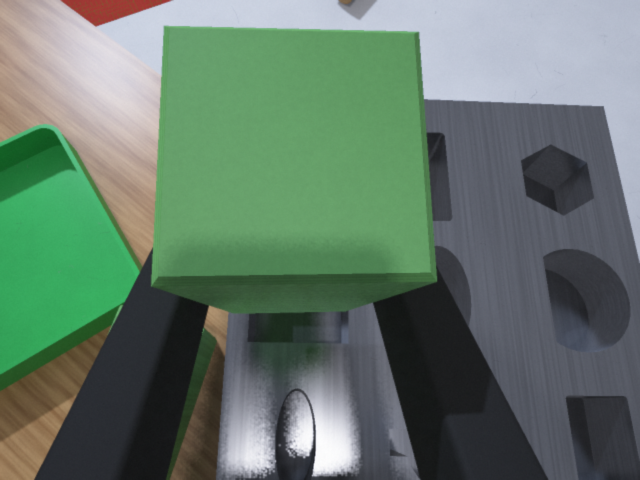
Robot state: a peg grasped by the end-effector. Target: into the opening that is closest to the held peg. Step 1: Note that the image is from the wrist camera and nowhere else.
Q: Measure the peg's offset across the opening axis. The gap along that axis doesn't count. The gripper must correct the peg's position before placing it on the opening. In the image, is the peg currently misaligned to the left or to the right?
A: To the left

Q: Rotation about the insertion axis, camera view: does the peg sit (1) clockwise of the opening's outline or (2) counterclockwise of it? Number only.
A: 2

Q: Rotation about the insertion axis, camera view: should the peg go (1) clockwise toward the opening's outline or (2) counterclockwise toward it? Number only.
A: 1

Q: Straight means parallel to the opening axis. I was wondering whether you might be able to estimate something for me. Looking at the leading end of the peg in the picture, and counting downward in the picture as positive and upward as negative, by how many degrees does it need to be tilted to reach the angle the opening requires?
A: +8°

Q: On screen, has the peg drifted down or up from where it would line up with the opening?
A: Up

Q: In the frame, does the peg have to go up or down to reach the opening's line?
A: It has to go down in the frame.

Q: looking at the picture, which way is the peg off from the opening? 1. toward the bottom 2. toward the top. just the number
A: 2
